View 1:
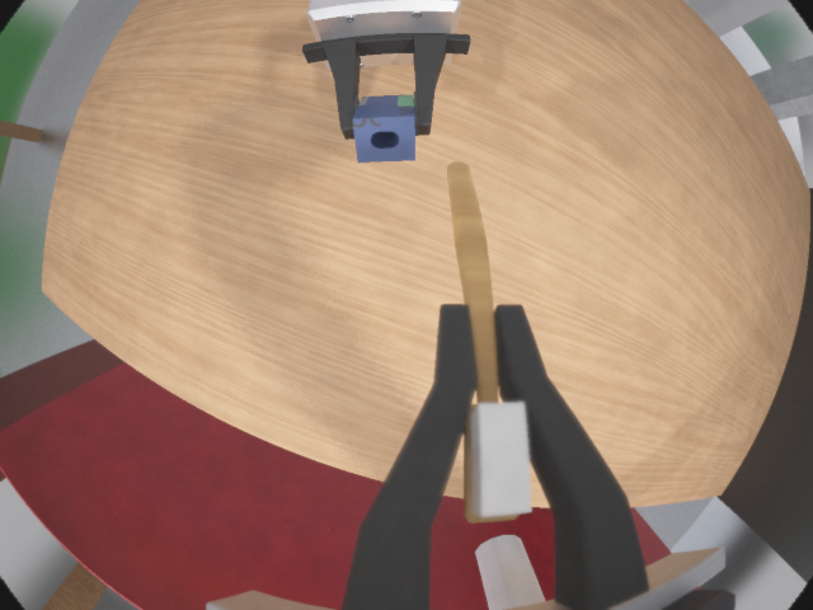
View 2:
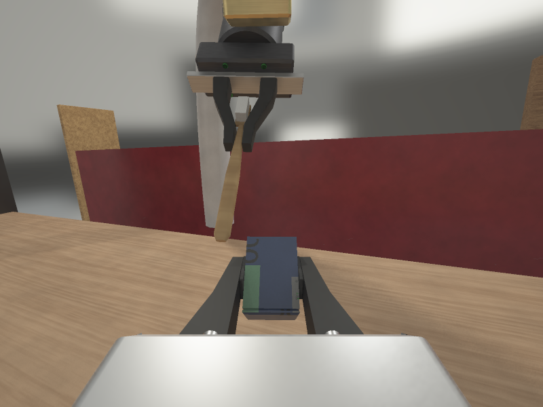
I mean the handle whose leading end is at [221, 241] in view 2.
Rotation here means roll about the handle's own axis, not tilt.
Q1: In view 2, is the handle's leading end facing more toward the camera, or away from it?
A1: toward
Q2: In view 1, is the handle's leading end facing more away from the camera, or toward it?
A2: away
